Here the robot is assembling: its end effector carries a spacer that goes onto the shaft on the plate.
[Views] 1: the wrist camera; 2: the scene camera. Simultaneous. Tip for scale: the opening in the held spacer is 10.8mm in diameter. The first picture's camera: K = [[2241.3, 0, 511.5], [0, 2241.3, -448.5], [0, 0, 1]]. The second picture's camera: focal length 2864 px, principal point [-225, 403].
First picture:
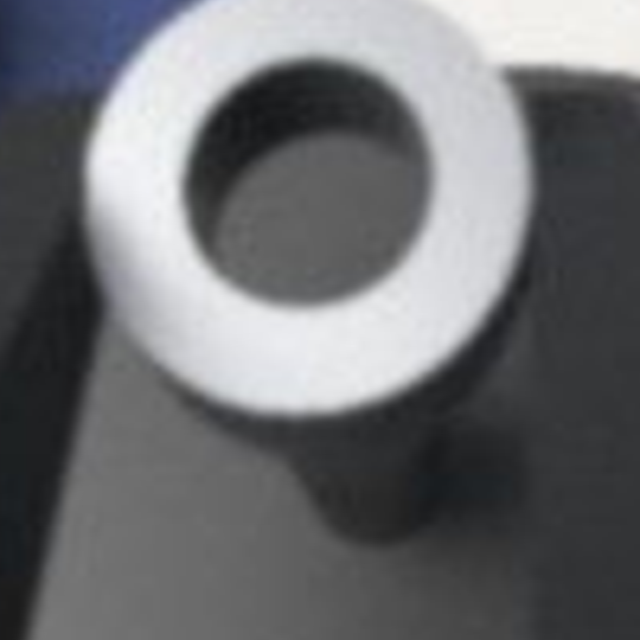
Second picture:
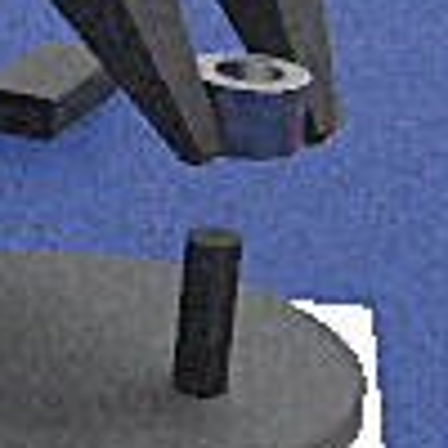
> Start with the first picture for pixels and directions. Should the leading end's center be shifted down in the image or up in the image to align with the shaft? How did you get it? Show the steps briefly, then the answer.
Leading end at [329, 249], shaft at [351, 395]
Gap along the axis ≈ 17.1 mm
Pushed straight on, it lands at [352, 324]
Its miss has a component of 71.5 px up in the image
Scale that way ≈ 19.96 px/mm
Offset = 71.5 / 19.96 = 3.6 mm
=> Down
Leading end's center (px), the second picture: [239, 140]
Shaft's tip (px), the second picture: [214, 236]
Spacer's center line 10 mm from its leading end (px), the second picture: [248, 78]
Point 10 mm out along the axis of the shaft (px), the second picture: [220, 176]
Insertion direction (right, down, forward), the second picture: [-0.03, 0.91, 0.41]
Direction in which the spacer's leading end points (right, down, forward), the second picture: [-0.06, 0.90, 0.42]
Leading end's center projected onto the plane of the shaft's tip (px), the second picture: [229, 243]
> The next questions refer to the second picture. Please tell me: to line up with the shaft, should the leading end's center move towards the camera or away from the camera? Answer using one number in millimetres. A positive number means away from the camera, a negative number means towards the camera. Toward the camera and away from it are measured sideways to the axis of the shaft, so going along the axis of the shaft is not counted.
2.7
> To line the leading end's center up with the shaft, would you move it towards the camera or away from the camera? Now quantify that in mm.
Away, 2.7 mm
